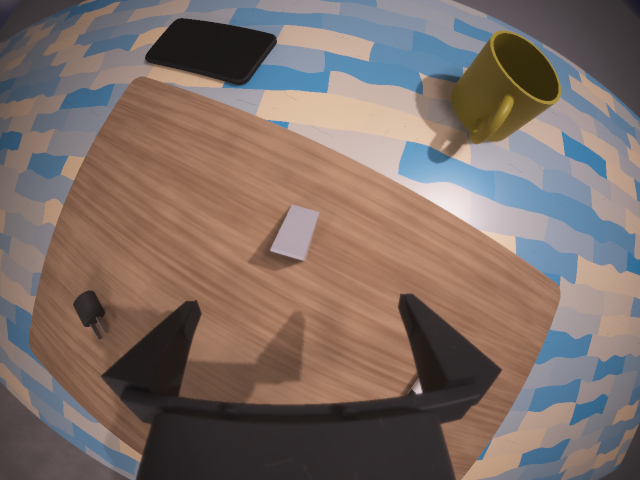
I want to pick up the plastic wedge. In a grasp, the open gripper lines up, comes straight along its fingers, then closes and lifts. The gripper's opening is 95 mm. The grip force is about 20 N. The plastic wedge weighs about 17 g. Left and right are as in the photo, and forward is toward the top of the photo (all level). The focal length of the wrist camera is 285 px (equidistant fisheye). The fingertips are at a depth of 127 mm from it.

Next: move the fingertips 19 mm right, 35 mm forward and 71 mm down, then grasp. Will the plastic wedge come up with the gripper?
Yes.

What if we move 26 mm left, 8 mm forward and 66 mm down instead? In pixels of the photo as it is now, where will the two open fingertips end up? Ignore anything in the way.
(202, 281) and (334, 277)

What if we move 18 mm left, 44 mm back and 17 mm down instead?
(188, 374) and (355, 376)

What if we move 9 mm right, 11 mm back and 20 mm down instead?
(229, 322) and (404, 314)

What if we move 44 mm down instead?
(226, 297) and (379, 291)

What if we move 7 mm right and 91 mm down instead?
(253, 291) and (374, 286)

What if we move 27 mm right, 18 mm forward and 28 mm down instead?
(264, 269) and (429, 261)
